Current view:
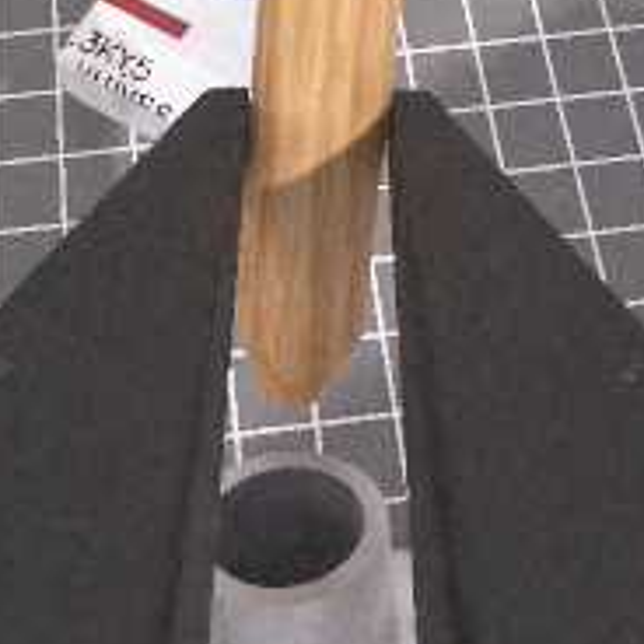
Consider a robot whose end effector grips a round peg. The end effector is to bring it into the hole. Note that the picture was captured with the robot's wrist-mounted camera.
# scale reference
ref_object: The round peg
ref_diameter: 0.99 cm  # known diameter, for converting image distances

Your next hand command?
Tilt the round peg's back end 10° left, pivoting on its tip. Shift the round peg 1.8 mm left and 9.7 mm closer to the camera. Then push it straight in.
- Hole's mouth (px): (284, 524)
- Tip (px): (291, 383)
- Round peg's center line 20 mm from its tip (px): (314, 153)
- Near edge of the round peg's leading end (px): (294, 407)
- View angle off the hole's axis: 47°
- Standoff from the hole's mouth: 4.2 mm
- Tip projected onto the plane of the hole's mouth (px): (297, 428)
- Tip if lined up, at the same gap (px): (278, 476)
